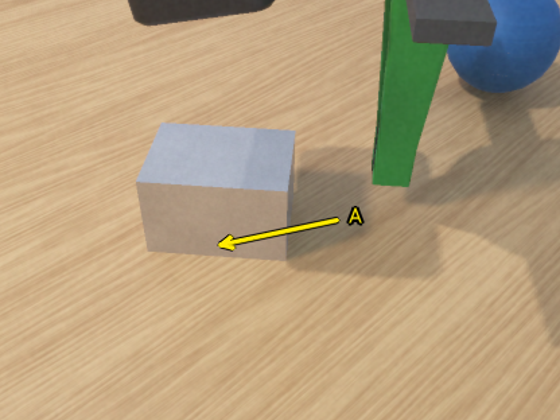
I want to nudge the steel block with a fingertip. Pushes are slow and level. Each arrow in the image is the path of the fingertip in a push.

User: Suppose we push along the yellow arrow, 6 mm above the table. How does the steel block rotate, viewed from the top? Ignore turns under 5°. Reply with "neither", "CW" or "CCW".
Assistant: CW
